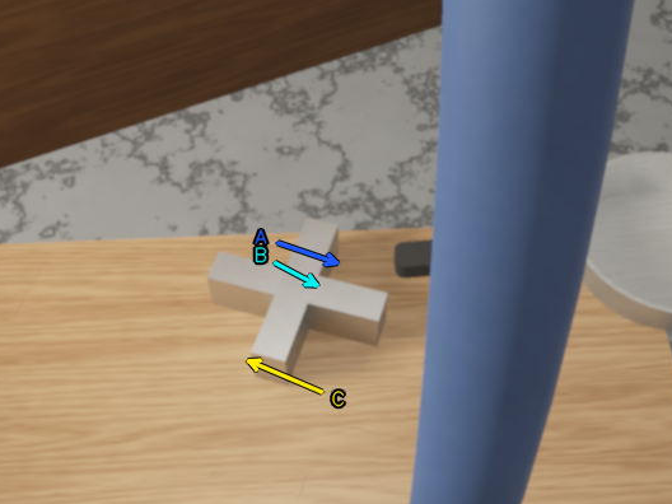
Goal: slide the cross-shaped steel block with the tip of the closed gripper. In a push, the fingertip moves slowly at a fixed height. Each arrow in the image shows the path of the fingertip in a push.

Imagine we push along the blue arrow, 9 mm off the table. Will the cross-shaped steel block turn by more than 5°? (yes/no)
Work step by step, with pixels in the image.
The push goes from (278, 243) to (336, 262).
In the image, it goes mostly right.
The center of mass is at (297, 298). Projected to the push's height, it's at (298, 305).
The push's line passes above the center of mass.
Pushing right, above the center of mass, turns it clockwise.
Answer: yes
